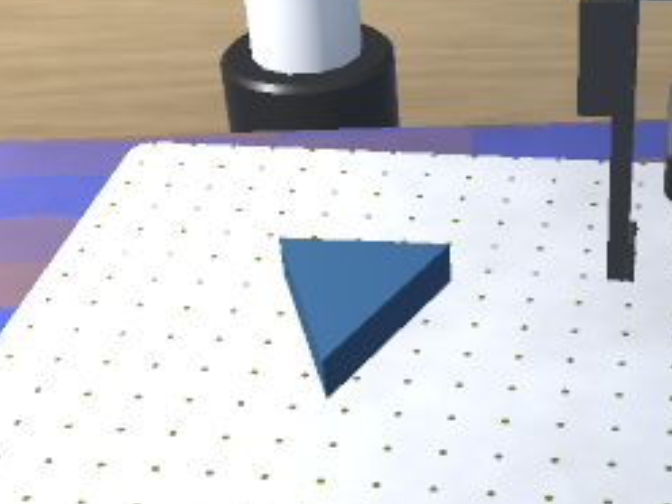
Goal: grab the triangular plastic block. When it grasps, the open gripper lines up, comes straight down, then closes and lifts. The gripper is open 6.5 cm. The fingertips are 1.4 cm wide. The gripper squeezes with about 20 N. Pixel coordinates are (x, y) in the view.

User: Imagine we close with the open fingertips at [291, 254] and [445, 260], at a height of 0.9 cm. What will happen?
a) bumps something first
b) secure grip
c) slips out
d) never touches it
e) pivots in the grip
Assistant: a
